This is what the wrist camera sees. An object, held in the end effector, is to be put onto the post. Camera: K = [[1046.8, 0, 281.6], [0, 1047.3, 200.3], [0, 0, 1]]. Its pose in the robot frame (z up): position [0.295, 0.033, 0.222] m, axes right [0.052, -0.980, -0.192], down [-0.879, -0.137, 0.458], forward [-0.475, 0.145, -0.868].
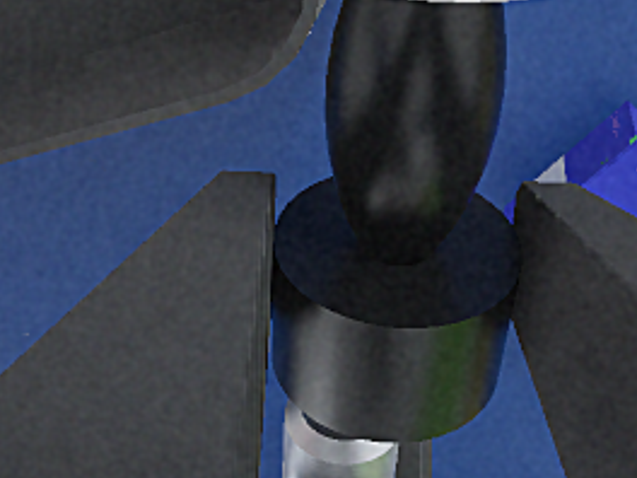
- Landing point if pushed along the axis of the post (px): (378, 406)
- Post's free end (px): (343, 406)
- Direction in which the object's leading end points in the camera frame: [-0.02, 0.79, 0.61]
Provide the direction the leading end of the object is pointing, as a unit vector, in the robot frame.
[-0.99, 0.00, -0.16]
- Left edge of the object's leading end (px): (272, 342)
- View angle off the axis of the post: 41°
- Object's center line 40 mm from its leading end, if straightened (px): (419, 44)
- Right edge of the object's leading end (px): (498, 367)
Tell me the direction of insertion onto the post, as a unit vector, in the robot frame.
[-0.99, 0.00, -0.17]
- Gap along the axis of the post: 9 mm
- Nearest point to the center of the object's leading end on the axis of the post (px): (347, 355)
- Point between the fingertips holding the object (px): (392, 237)
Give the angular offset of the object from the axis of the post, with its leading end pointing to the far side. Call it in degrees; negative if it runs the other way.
-1
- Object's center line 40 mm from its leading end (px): (419, 42)
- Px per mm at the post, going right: 8.5
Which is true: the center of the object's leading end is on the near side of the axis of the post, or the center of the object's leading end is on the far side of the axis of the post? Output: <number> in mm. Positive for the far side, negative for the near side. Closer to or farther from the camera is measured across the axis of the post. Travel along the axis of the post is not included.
1
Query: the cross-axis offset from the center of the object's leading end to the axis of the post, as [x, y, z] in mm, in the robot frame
[-0.1, 4.0, 0.8]
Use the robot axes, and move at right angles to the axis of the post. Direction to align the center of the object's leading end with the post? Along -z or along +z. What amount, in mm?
+z, 1 mm
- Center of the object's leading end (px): (384, 355)
